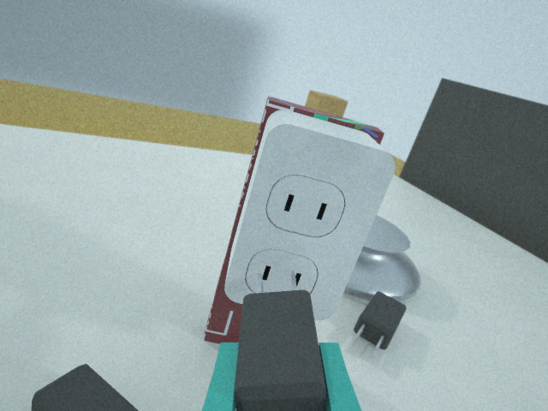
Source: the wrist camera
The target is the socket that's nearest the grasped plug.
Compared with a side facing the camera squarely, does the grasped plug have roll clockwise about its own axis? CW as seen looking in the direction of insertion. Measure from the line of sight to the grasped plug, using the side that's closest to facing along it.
no

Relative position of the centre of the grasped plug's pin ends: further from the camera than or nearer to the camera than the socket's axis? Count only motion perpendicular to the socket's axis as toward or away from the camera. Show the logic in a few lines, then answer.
Tip at [276, 278], socket at [281, 276]
Gap along the axis ≈ 5.3 mm
Pushed straight in, it lands at [276, 271]
Its miss has a component of 5.6 px nearer to the camera
Scale that way ≈ 2.12 px/mm
Offset = 5.6 / 2.12 = 2.6 mm
Answer: nearer

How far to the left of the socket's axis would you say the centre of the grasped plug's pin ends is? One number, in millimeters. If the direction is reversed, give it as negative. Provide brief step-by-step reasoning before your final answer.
Tip at [276, 278], socket at [281, 276]
Gap along the axis ≈ 5.3 mm
Pushed straight in, it lands at [276, 271]
Its miss has a component of 4.6 px to the left
Scale that way ≈ 2.5 px/mm
Offset = 4.6 / 2.5 = 1.8 mm
Answer: 1.8

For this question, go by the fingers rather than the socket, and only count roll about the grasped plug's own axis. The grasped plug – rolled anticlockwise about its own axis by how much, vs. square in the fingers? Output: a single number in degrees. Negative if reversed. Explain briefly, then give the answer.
Across its tip, its midline runs from [258, 280] to [295, 277]
Square in the fingers, that would run from [258, 278] to [295, 278]
So it's rolled about 5° anticlockwise
Answer: 5

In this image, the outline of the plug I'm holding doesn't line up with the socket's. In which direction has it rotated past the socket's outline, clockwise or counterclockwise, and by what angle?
Counterclockwise, 21°.
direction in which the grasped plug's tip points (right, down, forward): [0.00, -0.39, 0.92]
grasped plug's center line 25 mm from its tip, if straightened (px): [278, 322]
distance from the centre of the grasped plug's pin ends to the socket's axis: 3.2 mm
